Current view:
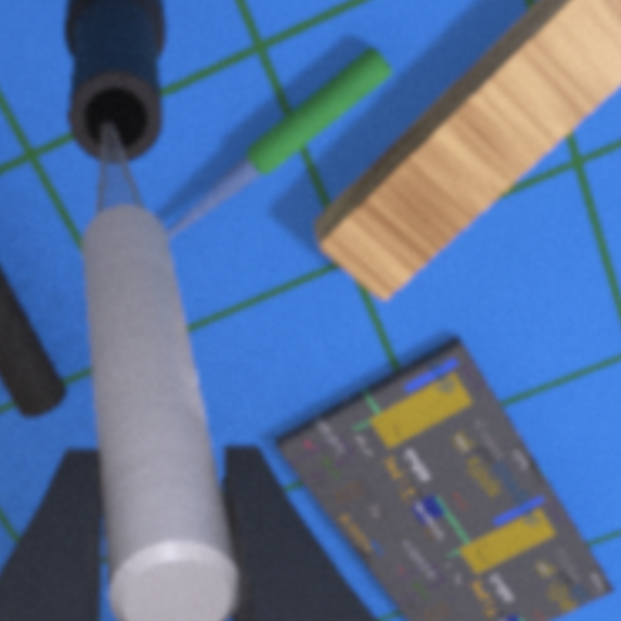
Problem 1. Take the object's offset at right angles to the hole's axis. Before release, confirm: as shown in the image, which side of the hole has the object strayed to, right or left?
Left
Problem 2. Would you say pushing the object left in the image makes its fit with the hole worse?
Yes
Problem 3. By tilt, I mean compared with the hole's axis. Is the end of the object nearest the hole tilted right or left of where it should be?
left
